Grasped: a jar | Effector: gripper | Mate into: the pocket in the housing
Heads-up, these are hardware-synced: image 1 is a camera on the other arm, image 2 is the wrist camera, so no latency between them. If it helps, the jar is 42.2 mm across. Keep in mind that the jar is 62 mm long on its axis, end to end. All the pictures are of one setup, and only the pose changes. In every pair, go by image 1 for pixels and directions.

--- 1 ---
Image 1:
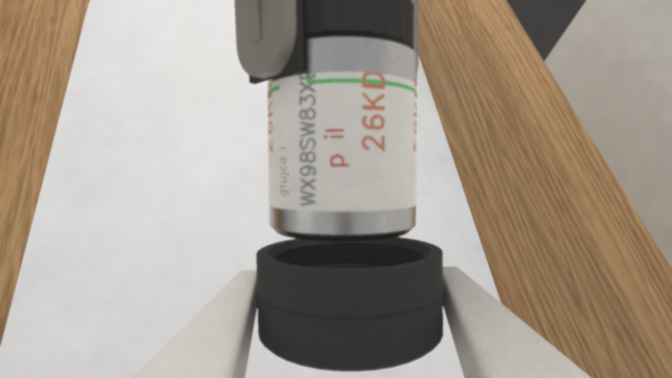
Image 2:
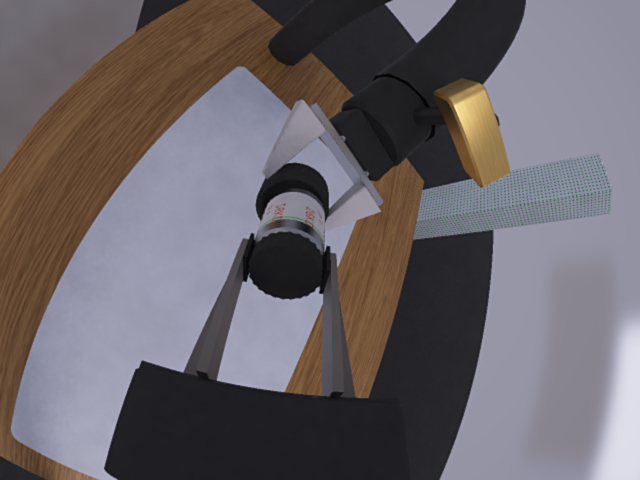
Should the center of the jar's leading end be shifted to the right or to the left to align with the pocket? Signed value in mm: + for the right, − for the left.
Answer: 1.8

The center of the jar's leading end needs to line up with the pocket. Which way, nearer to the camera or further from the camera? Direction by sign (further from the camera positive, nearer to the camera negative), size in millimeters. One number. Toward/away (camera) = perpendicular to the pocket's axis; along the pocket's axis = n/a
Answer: 2.6

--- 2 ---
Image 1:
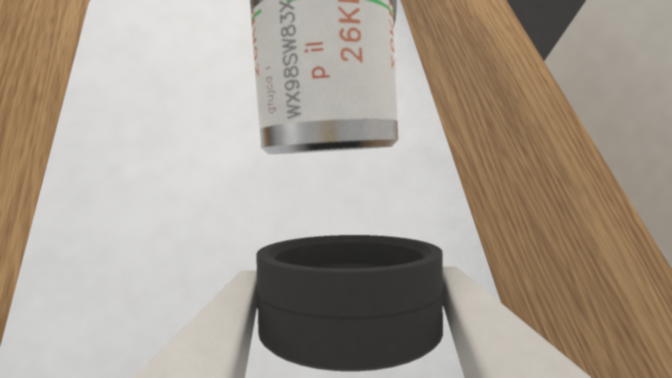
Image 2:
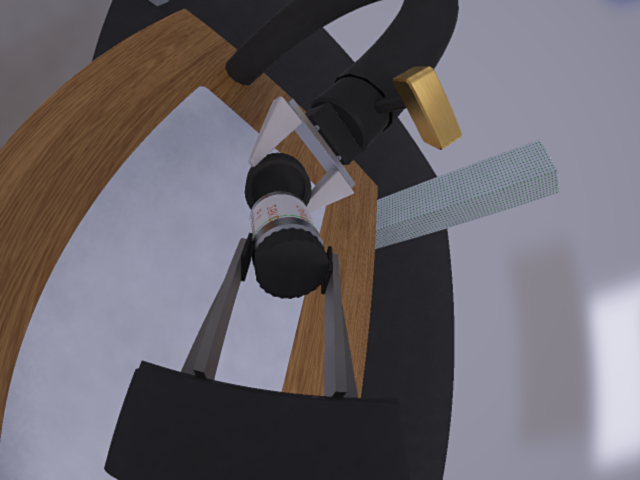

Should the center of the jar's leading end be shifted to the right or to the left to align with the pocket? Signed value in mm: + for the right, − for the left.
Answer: 5.2

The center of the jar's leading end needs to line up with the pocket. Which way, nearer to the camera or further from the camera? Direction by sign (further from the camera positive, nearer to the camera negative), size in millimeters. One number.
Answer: -5.8
